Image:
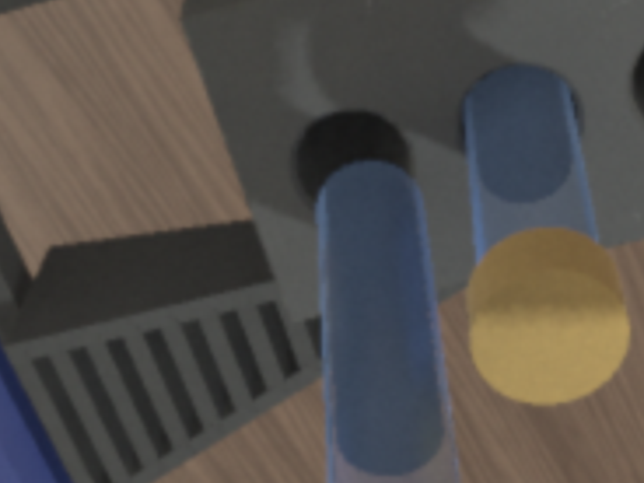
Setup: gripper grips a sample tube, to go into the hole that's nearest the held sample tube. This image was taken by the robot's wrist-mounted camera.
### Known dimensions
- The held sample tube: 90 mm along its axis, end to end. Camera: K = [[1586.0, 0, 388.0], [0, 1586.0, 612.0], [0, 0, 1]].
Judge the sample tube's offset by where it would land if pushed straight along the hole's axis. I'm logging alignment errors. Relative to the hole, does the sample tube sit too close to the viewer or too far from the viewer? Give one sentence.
It sits too far from the viewer.
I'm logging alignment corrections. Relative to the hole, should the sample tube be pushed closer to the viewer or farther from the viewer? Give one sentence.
It should be pushed closer to the viewer.
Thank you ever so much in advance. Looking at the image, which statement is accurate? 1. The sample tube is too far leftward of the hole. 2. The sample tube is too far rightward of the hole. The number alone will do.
2
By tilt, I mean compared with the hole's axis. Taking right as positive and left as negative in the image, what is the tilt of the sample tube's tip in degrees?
-3°
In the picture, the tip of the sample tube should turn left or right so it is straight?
right
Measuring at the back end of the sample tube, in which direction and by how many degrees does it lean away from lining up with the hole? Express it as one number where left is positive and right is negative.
-3°
